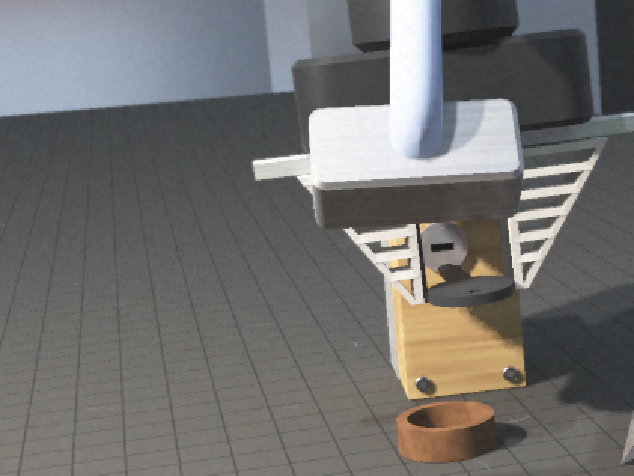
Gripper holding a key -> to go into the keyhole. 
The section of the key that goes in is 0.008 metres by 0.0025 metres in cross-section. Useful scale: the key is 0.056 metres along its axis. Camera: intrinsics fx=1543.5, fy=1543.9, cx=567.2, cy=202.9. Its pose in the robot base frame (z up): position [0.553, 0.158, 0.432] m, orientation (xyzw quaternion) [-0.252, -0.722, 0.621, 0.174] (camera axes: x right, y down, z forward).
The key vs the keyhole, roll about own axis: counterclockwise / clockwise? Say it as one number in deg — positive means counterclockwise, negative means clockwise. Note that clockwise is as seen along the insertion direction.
2
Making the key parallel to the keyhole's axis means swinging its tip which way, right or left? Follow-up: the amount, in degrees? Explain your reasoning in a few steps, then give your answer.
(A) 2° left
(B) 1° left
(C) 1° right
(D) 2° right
Tip at [448, 267]
50 mm back along its center line: [475, 296]
If it were straight, that would be at [470, 297]
The difference has a component of 5.5 px right
At about 3.12 px/mm, that's 5.5 / 3.12 = 1.8 mm
Its rear end leans asin(1.8 / 50) = 2° that way, so its tip points left
Answer: D
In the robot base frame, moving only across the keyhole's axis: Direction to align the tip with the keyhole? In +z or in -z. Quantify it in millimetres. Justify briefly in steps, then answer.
Move right ≈ -0.2 mm, along [-0.92, 0.39, -0.06]
Move down in the image ≈ -4.7 mm, along [0.06, -0.02, -1.00]
z: -0.2 × -0.06 + -4.7 × -1.0 = 4.7 mm
Answer: 4.7 mm +z
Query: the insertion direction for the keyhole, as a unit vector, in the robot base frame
[-0.39, -0.92, 0.00]
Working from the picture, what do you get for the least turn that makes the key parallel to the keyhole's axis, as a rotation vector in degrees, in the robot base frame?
[0, 0, -2]
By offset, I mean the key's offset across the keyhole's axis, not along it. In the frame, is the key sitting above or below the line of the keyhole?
Below
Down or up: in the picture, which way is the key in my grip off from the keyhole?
down
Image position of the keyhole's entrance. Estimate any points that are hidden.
[442, 247]
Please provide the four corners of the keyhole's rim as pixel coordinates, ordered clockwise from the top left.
[430, 244], [453, 241], [454, 249], [431, 252]
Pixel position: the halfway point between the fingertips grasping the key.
[468, 294]
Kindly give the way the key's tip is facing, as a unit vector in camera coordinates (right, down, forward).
[-0.25, -0.15, 0.96]
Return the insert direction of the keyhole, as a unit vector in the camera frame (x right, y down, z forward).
[-0.21, -0.15, 0.97]
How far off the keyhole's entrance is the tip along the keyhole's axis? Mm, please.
Unclear from nearly end-on: roughly 0 to 40 mm. A look from the side would settle it.
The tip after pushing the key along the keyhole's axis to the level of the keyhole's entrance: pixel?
[443, 259]
